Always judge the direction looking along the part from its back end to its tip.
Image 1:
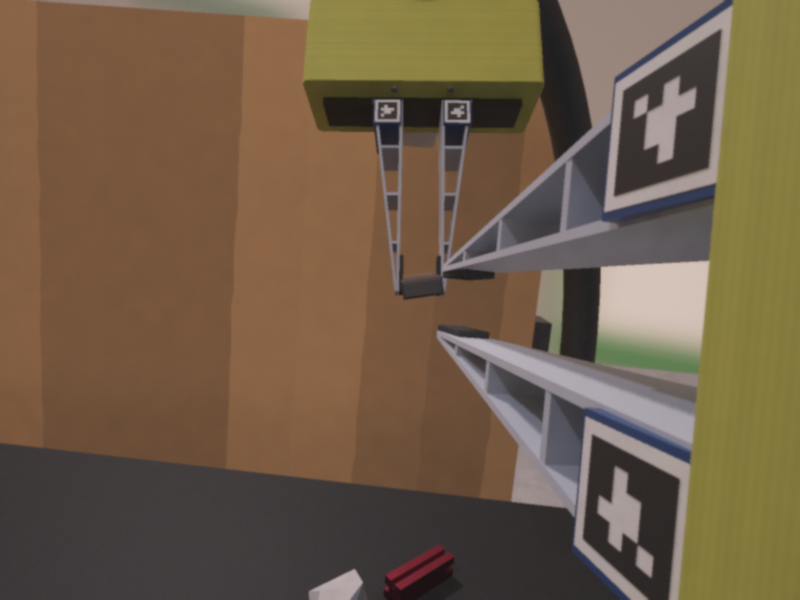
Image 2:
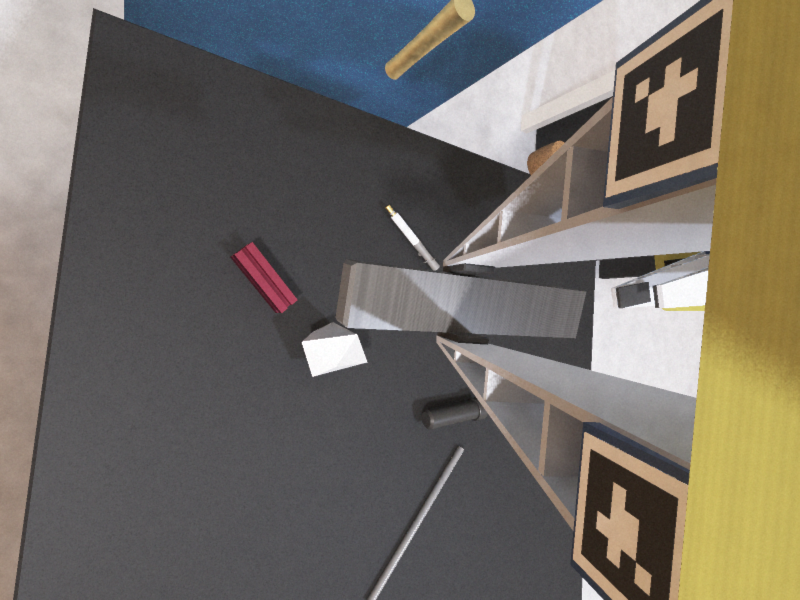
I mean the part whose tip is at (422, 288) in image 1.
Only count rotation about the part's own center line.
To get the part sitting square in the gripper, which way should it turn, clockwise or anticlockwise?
anticlockwise
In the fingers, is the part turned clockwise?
yes
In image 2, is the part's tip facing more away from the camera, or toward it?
away
